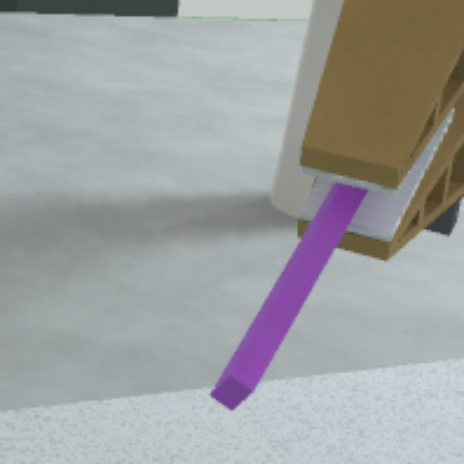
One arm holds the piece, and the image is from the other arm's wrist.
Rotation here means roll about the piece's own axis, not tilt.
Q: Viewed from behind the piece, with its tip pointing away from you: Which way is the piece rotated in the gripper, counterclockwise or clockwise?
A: Counterclockwise
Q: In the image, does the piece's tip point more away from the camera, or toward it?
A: Toward
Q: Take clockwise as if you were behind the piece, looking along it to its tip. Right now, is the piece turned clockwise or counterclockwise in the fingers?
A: Counterclockwise
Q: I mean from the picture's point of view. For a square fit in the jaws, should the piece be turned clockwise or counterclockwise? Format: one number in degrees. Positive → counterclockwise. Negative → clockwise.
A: 29
